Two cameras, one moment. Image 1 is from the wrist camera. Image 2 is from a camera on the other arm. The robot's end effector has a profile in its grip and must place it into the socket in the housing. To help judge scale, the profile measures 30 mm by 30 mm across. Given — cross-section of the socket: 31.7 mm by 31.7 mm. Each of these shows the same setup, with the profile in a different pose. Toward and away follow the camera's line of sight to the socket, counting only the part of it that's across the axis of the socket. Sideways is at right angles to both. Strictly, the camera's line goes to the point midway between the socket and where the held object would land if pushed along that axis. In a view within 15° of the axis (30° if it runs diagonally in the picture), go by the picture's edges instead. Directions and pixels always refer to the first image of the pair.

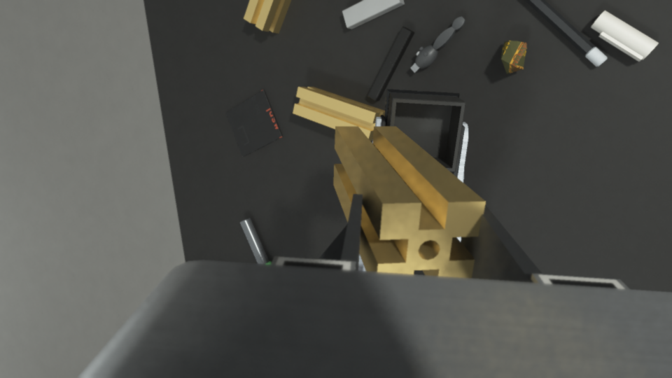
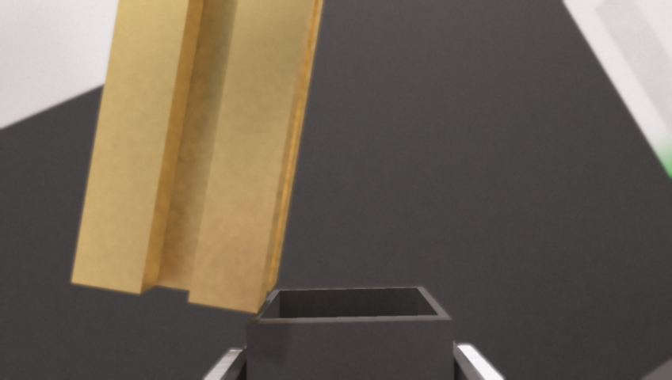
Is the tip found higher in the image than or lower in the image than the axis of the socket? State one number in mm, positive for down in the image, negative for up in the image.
+9.1

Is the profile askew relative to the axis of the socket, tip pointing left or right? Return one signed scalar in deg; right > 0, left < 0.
-11

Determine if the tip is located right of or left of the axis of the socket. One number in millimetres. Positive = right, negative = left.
-30.2

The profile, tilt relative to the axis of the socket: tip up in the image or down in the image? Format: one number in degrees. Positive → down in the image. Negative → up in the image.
-2

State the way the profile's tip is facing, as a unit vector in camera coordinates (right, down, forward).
[-0.14, -0.36, 0.92]

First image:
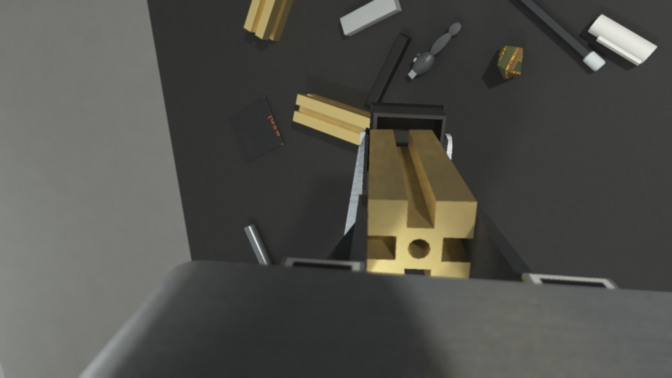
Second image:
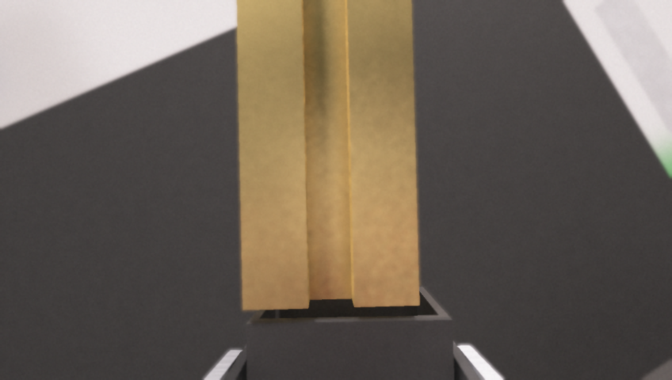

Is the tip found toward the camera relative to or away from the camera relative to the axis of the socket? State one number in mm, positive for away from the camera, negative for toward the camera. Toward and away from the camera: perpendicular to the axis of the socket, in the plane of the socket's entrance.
+3.3

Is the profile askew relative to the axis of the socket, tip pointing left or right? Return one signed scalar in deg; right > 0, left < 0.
0

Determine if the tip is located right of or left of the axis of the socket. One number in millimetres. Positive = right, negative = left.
-4.8

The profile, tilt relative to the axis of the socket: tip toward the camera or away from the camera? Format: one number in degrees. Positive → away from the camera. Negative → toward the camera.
0

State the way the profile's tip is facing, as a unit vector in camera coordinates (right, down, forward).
[0.08, -0.33, 0.94]

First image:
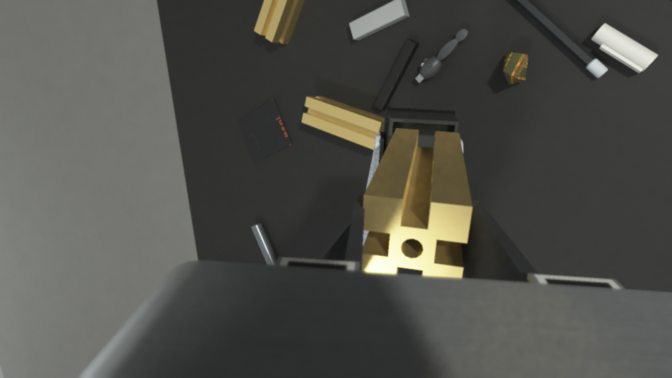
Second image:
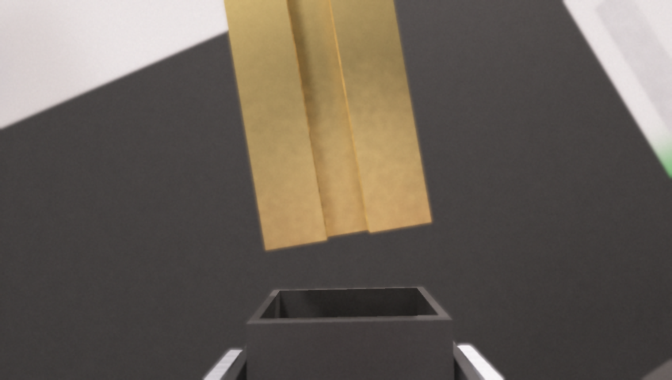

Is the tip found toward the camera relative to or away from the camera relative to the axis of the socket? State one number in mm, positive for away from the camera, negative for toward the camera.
0.0

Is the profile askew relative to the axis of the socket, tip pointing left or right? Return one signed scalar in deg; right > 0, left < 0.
+8

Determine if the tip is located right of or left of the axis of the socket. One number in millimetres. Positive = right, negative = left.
+0.2

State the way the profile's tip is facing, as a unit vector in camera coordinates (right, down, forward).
[0.22, -0.33, 0.92]

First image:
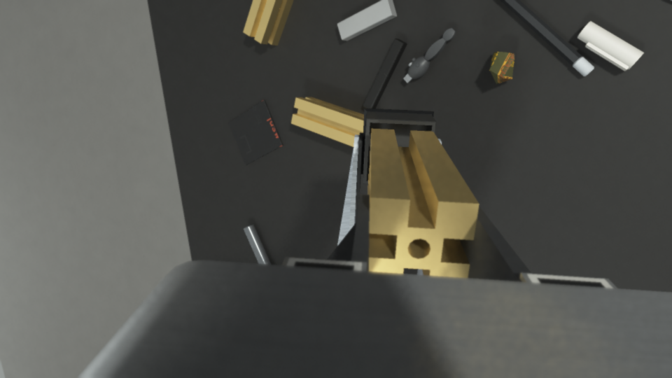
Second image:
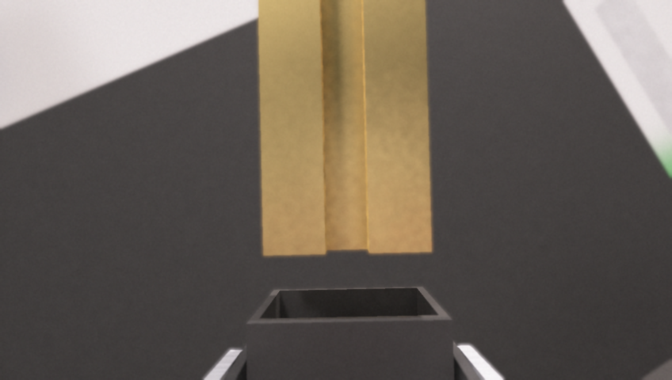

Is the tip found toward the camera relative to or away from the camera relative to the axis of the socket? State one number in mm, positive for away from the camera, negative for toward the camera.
0.0

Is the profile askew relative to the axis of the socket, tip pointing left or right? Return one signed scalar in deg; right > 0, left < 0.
0

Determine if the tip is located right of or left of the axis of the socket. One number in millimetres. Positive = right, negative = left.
0.0

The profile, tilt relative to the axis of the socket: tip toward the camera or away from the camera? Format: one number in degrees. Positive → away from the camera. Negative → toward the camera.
0

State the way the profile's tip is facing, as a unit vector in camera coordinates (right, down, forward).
[0.08, -0.33, 0.94]

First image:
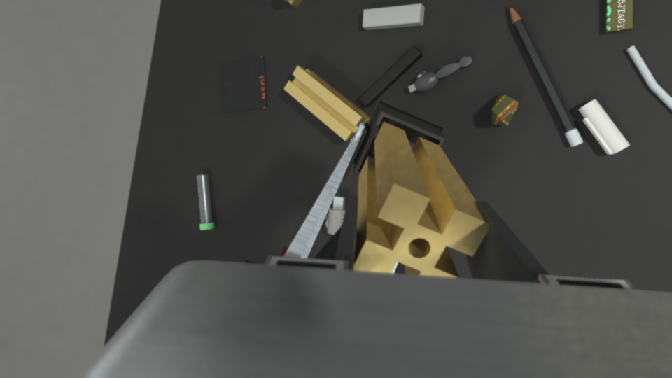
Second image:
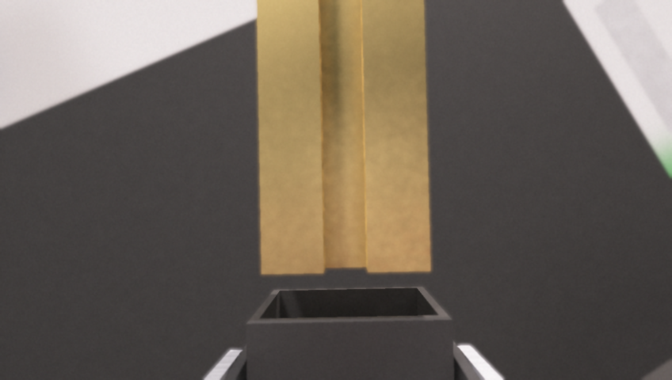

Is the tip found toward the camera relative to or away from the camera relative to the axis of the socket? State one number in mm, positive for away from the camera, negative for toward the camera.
+0.1

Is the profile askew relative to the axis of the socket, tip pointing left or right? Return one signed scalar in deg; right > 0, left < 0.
0

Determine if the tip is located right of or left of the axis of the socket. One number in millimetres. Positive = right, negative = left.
-0.5

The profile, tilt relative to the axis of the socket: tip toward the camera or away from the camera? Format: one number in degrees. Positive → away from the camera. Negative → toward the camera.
0

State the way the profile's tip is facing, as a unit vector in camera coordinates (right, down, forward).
[0.07, -0.33, 0.94]
